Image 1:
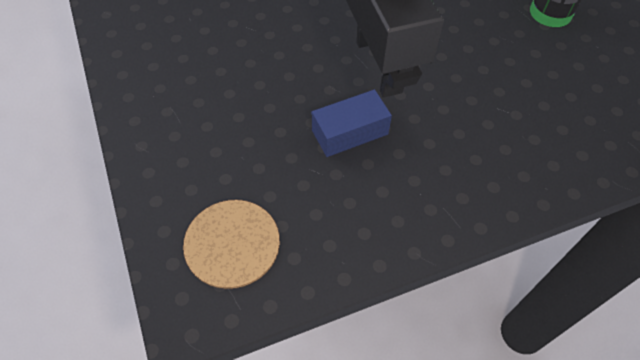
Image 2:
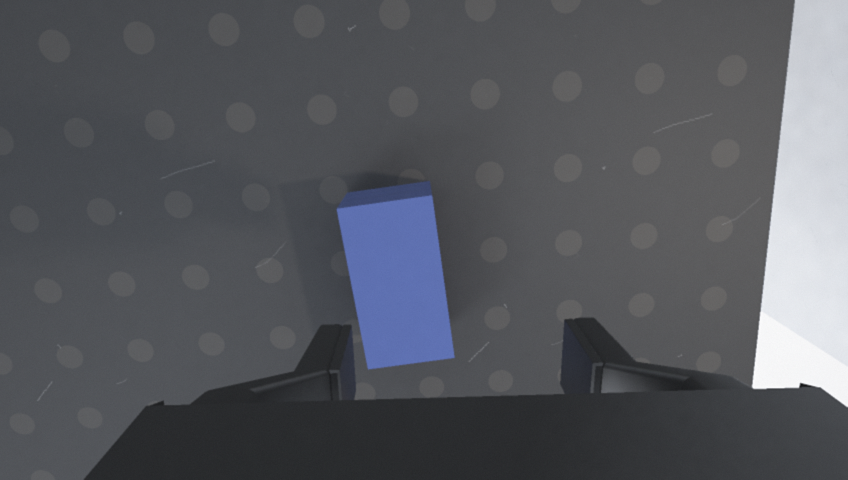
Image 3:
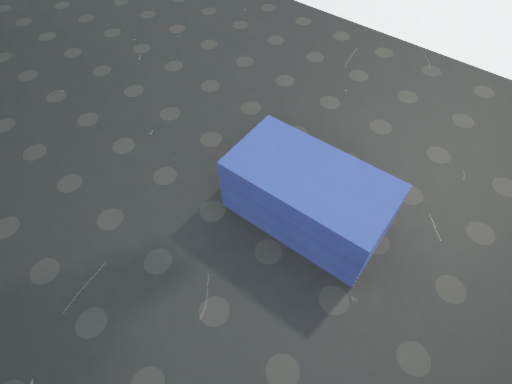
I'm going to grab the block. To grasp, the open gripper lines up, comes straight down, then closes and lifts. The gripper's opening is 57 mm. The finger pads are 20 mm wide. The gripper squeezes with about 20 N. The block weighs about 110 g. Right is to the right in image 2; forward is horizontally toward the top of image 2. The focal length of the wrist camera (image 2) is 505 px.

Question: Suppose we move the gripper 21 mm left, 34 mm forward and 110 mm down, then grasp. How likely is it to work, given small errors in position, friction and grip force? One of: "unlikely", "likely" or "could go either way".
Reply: unlikely

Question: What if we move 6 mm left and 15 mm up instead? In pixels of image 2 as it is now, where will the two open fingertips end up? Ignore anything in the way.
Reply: (323, 387) and (554, 381)

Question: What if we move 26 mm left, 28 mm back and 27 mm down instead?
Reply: (290, 391) and (457, 386)
